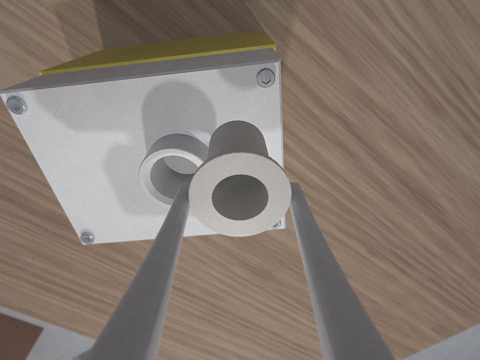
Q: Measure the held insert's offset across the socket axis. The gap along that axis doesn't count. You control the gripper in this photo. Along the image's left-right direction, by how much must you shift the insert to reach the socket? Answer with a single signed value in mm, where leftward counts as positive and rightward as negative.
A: +19.3 mm
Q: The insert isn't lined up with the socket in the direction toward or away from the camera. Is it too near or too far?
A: Too near
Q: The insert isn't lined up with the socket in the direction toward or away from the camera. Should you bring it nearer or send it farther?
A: Farther
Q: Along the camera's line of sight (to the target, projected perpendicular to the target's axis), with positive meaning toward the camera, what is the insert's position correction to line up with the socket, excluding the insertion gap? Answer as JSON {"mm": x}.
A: {"mm": -21.1}
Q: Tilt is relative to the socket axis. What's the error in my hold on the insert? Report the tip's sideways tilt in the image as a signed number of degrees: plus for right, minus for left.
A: -2°
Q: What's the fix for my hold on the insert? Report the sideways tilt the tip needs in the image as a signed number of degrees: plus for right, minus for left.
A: 2°
